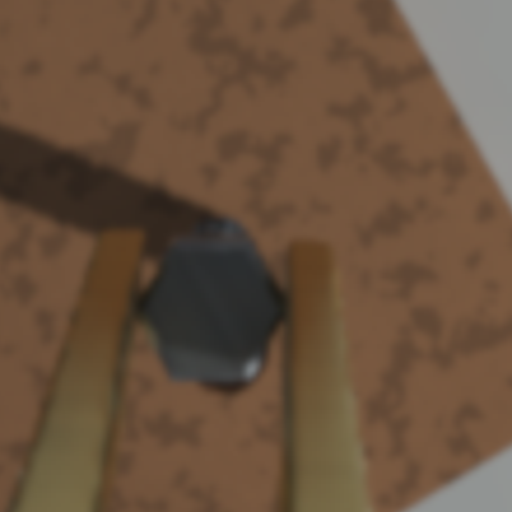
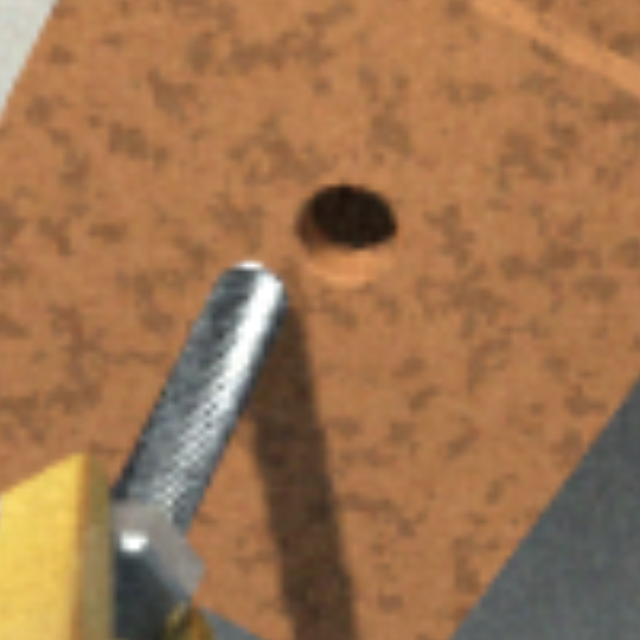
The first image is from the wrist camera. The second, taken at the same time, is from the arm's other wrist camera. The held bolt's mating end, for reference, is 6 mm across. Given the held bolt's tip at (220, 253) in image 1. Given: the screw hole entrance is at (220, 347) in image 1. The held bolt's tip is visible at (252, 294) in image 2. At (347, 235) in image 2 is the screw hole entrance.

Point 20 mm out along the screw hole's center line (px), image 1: (226, 423)
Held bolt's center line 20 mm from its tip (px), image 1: (215, 282)
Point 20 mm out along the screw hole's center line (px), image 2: (307, 364)
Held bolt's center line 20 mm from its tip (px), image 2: (178, 450)
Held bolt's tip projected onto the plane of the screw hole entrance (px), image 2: (256, 284)
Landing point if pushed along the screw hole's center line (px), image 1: (219, 248)
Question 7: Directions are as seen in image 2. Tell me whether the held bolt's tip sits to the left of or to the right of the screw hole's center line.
Left
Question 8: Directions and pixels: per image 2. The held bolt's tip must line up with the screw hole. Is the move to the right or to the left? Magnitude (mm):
5.3 mm right
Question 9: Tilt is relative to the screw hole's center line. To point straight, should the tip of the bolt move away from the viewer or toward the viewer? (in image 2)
away
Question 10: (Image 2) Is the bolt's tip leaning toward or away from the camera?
It's leaning toward the camera.
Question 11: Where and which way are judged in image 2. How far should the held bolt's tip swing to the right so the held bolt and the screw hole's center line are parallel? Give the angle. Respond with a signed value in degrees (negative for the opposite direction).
-3
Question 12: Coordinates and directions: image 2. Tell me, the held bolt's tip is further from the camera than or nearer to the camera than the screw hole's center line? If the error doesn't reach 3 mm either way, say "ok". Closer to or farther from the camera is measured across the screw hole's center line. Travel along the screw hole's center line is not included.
Further
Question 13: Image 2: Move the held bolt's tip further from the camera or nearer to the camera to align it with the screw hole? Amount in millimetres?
6.3 mm nearer
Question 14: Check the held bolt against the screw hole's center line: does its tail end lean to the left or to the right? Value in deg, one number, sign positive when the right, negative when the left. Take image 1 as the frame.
-2
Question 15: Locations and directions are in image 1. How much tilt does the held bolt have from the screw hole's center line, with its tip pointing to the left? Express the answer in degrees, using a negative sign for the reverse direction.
-2
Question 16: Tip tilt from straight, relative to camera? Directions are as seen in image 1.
8° away from the camera.
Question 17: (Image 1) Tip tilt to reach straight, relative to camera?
8° toward the camera.
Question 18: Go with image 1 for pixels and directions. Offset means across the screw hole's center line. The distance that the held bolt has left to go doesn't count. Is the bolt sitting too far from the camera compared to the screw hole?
No
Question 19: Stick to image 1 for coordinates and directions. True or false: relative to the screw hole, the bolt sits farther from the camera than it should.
False
